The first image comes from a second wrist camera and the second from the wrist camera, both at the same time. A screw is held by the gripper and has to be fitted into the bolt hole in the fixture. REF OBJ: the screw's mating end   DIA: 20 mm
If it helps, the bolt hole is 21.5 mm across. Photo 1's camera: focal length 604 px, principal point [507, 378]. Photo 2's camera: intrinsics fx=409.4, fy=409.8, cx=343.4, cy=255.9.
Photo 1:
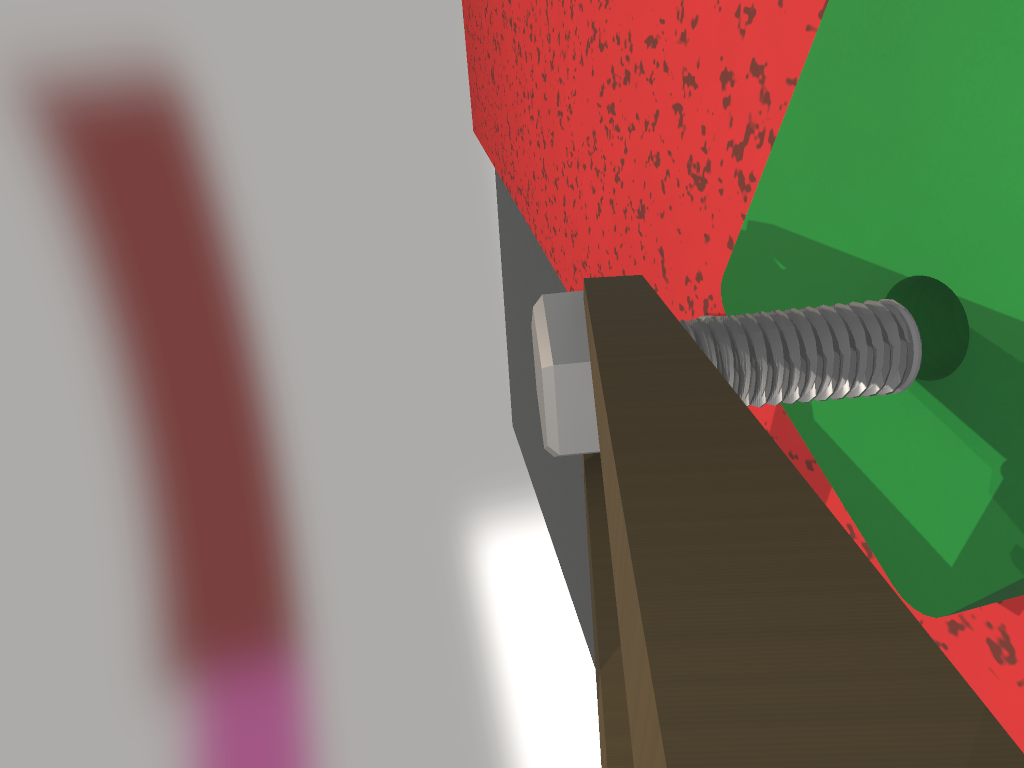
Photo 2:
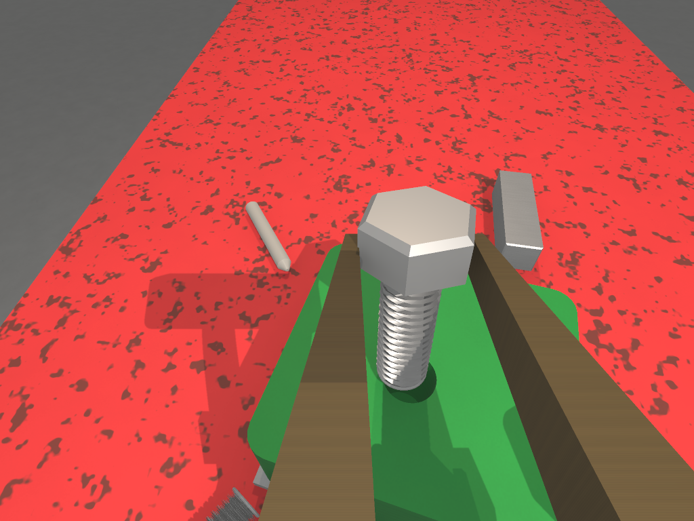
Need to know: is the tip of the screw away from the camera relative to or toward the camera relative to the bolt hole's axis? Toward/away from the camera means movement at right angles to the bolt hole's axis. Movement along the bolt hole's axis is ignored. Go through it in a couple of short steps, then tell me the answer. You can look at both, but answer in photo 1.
Photo 1: tip at [891, 346], bolt hole at [920, 328]
Photo 2: tip at [401, 369], bolt hole at [409, 376]
Let g be the gap along the axis, d the offset away from photo 1's camera, and s the offset downward in photo 1
s ≈ 2.4 mm
In photo 1 it looks 5.5 mm out along the axis: 0.74 g + 0.67 d - 0.01 s = 5.5
In photo 2 it looks -3.7 mm across the axis (right is positive): -0.86 d - 0.52 s = -3.7
Solving: g = 4.9 mm, d = 2.9 mm
So: Away
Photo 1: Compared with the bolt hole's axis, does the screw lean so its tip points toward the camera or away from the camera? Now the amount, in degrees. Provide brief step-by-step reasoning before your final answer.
If it were straight, the screw would be seen about 50° from end-on
It's seen about 58° from end-on
Its back end leans 58 - 50 = 8° away from the camera, so its tip points toward the camera
So: Toward, 8°
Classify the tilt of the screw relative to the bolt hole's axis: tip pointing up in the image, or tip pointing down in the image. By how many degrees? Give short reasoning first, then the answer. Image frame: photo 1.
Tip at [891, 346]
50 mm back along its center line: [648, 370]
If it were straight, that would be at [663, 392]
The difference has a component of 25.0 px up in the image
At about 5.02 px/mm, that's 25.0 / 5.02 = 5.0 mm
Its back end leans asin(5.0 / 50) = 6° that way, so its tip points down in the image
So: Down, 6°
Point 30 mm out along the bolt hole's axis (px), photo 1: [785, 355]
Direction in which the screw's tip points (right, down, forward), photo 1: [1.00, -0.10, -0.01]
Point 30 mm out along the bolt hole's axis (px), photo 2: [419, 338]
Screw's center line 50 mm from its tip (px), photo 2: [412, 273]
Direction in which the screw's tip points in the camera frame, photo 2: [0.02, 0.78, 0.63]
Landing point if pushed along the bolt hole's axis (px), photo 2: [400, 375]
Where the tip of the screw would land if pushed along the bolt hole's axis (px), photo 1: [912, 342]
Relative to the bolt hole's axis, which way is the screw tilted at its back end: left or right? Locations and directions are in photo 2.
Left
